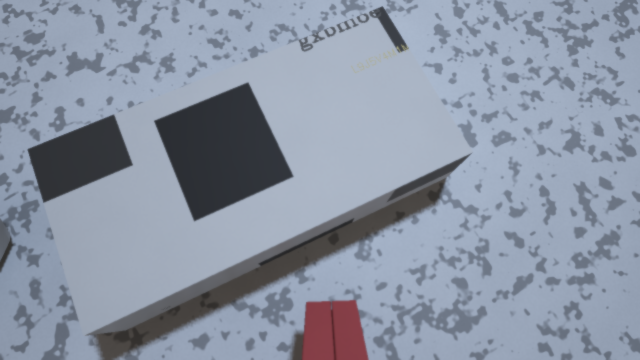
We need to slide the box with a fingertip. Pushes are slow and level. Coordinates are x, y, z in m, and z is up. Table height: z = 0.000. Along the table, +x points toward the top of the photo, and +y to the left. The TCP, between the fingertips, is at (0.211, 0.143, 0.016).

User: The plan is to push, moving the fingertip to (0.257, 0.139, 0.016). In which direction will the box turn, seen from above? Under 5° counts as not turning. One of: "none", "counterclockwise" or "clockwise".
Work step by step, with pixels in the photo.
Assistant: The push goes from (330, 317) to (342, 163).
In the photo, it goes mostly up.
The center of mass is at (257, 164). Projected to the push's height, it's at (255, 160).
The push's line passes right of the center of mass.
Pushing up, right of the center of mass, turns it counterclockwise.
Answer: counterclockwise
